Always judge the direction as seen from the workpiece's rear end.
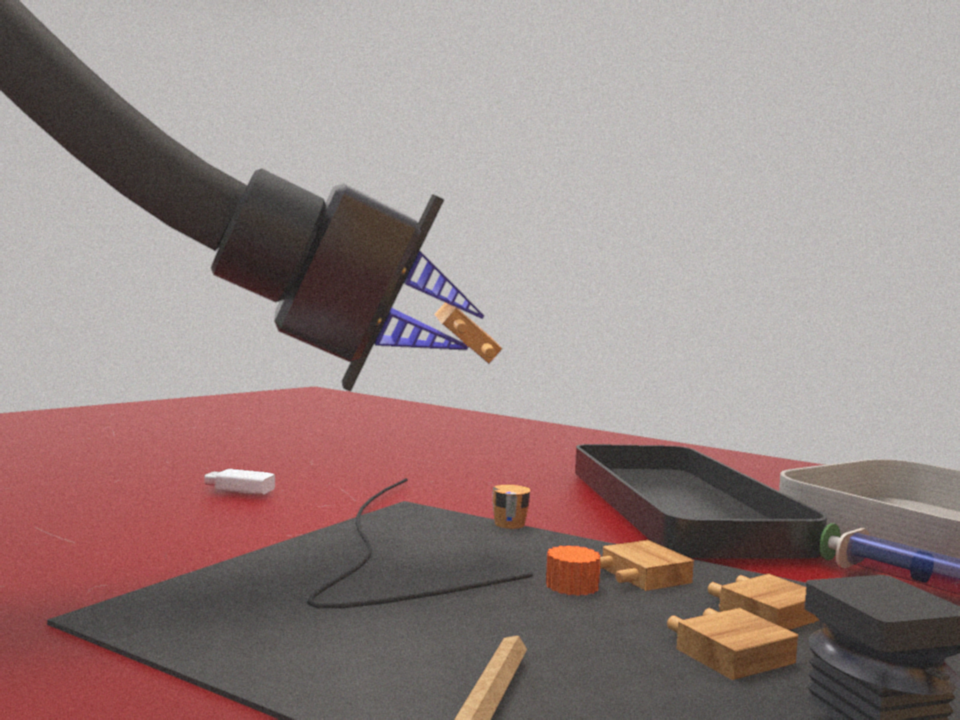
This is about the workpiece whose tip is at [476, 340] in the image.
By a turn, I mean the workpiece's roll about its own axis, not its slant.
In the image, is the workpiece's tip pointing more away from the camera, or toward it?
Toward
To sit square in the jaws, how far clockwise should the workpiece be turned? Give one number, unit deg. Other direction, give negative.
15
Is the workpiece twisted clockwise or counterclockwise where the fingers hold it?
Counterclockwise
